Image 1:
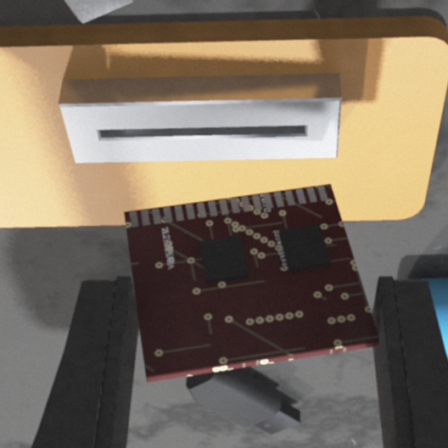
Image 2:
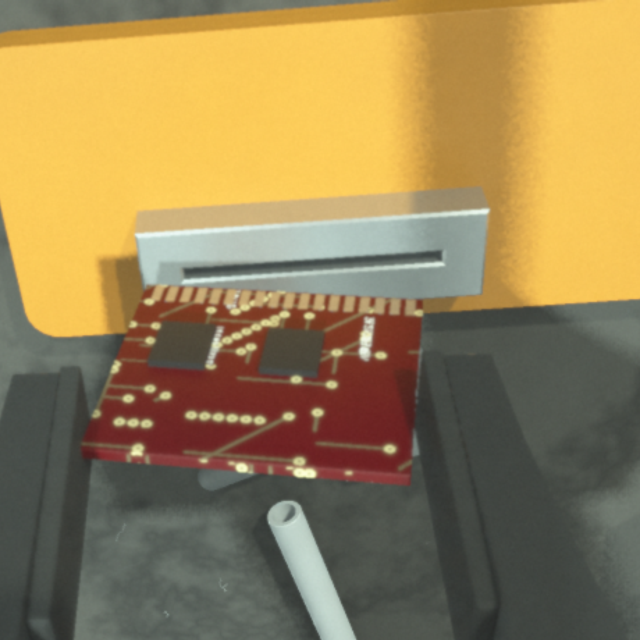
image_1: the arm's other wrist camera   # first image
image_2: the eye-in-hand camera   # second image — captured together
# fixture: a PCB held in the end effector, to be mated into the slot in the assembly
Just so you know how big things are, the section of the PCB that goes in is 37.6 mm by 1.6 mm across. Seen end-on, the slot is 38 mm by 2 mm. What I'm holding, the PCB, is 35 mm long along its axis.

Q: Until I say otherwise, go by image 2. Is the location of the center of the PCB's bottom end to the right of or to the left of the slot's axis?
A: Left
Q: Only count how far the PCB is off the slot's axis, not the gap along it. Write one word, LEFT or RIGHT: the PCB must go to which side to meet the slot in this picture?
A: RIGHT
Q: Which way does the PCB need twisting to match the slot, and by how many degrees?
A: Counterclockwise, 2°
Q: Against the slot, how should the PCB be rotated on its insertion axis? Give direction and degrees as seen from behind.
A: Anticlockwise 2°
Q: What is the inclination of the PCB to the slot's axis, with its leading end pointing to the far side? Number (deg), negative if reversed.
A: +1
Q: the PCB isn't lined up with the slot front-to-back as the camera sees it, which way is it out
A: forward, toward the camera
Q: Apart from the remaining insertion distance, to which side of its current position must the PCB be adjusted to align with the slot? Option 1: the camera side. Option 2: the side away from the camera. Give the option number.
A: 2
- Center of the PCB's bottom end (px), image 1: (228, 199)
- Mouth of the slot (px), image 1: (202, 133)
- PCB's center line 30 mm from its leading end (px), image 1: (259, 337)
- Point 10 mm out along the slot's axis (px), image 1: (200, 172)
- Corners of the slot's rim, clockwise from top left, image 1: (99, 131), (305, 126), (305, 135), (100, 139)
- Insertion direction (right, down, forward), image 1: [0.00, -0.83, 0.56]
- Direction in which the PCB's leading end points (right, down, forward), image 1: [-0.18, -0.82, 0.54]
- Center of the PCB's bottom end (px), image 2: (282, 295)
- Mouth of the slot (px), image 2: (312, 266)
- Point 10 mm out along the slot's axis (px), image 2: (317, 305)
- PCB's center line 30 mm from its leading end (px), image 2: (247, 439)
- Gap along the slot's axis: 13 mm
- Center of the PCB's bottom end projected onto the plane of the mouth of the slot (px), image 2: (278, 245)
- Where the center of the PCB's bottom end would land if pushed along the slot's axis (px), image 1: (229, 148)
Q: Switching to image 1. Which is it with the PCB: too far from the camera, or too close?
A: Too far from the camera, 4 mm.
